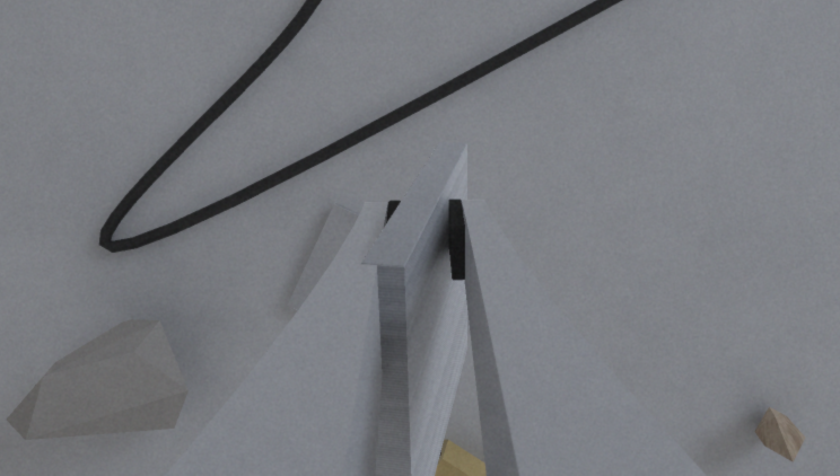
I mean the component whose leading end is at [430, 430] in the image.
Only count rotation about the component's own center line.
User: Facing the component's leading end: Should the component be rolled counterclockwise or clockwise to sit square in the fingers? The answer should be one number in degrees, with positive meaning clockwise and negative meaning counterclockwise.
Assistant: 11
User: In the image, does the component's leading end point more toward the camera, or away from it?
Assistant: Away
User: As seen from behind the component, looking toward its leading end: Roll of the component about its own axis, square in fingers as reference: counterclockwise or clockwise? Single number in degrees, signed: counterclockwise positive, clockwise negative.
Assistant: -11
